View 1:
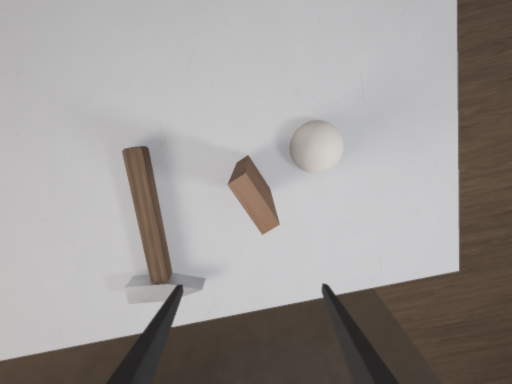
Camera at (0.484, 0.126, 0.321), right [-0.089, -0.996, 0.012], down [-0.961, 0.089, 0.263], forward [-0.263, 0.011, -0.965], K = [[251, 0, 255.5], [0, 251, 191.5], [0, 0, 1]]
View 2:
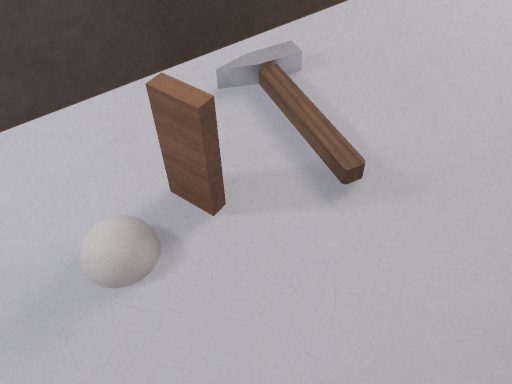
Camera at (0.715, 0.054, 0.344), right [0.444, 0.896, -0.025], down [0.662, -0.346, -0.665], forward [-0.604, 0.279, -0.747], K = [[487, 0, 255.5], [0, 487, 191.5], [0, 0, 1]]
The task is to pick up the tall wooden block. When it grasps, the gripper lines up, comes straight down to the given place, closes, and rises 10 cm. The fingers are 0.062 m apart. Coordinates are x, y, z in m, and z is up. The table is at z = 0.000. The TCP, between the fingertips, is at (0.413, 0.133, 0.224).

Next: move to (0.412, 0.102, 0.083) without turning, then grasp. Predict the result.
A finger hits the tall wooden block on the way in.
